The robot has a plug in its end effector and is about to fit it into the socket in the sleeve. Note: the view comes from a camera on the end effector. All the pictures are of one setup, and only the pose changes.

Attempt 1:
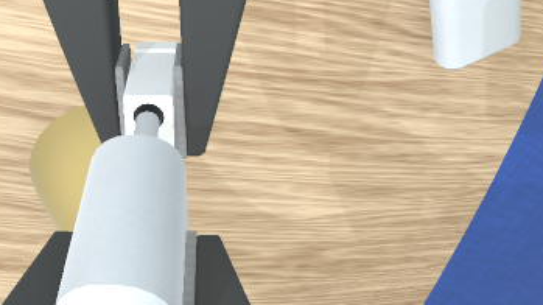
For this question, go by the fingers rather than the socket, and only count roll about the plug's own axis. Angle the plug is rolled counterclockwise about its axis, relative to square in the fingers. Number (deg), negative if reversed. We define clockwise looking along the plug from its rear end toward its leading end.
0
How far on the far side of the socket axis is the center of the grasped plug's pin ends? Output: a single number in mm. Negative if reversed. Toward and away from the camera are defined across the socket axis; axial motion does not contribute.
-0.3
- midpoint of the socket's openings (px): (150, 158)
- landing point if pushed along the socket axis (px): (150, 156)

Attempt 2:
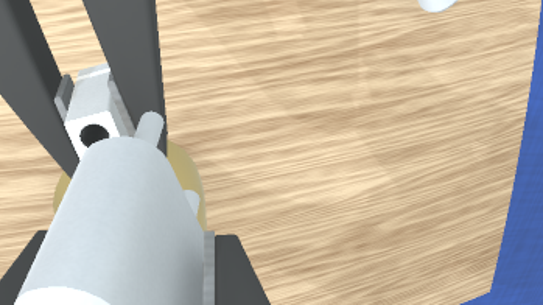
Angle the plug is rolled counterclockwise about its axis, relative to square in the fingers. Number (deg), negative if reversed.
20
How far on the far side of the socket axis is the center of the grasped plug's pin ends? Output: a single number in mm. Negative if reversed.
-5.7
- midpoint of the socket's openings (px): (112, 176)
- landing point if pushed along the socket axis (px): (171, 156)
